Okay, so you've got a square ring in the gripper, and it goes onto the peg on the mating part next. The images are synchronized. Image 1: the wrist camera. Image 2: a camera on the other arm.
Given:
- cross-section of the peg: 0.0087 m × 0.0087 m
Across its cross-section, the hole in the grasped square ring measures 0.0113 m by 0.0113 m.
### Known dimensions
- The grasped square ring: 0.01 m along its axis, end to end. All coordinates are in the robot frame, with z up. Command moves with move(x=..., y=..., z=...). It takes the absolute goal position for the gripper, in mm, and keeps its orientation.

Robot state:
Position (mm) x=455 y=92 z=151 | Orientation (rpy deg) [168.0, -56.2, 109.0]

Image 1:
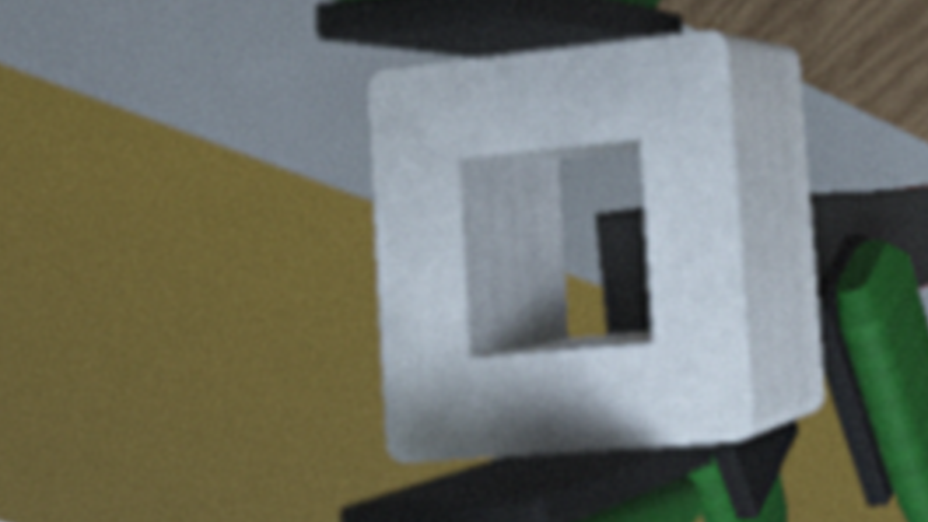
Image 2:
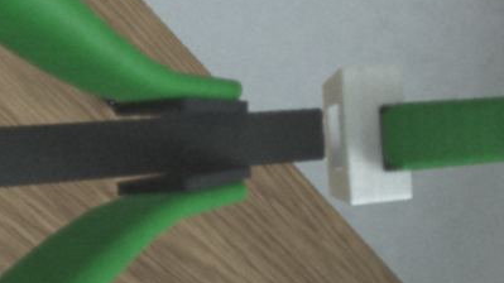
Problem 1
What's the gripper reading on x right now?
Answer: 455
